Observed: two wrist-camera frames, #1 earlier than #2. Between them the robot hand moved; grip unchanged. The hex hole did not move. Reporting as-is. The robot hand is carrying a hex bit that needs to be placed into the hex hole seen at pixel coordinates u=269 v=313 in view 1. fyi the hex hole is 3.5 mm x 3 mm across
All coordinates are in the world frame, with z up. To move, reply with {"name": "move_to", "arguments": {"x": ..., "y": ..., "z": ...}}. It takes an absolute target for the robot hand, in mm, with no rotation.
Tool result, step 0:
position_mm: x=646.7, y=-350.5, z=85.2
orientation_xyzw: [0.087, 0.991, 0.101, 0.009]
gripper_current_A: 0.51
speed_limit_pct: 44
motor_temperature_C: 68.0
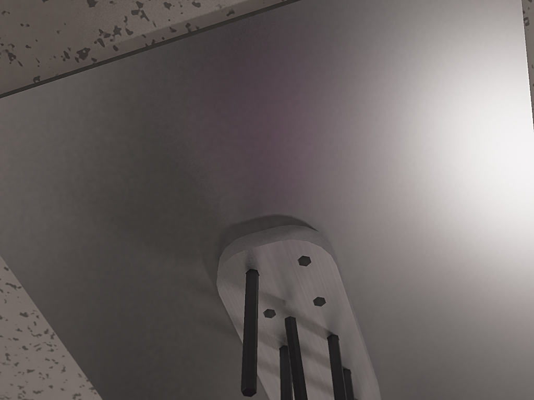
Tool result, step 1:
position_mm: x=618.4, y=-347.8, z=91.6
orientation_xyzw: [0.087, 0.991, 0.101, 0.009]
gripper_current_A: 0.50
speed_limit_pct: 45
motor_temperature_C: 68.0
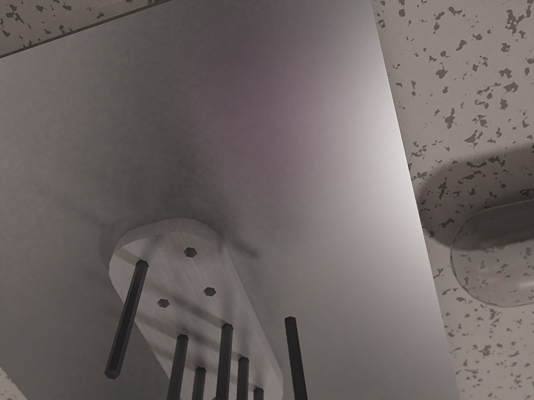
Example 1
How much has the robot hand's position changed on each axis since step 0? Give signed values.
x=-28.3, y=2.7, z=6.4
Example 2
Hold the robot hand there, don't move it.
{"name": "move_to", "arguments": {"x": 618.4, "y": -347.8, "z": 91.6}}
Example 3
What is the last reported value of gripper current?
0.50 A
